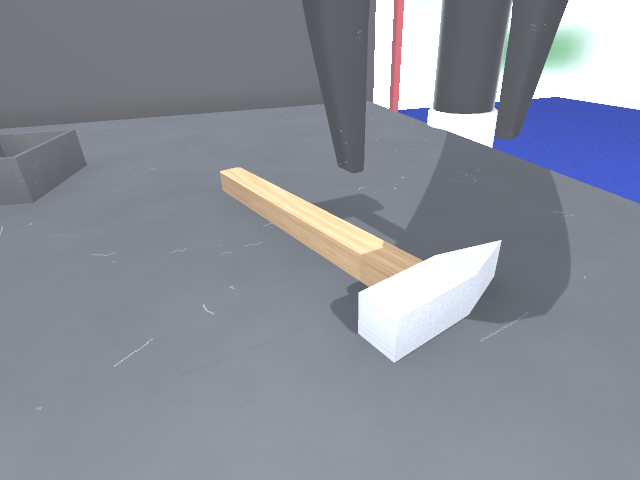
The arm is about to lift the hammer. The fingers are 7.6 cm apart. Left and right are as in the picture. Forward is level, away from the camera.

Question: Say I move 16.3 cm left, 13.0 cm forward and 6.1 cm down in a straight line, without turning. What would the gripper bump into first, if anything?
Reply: The hammer
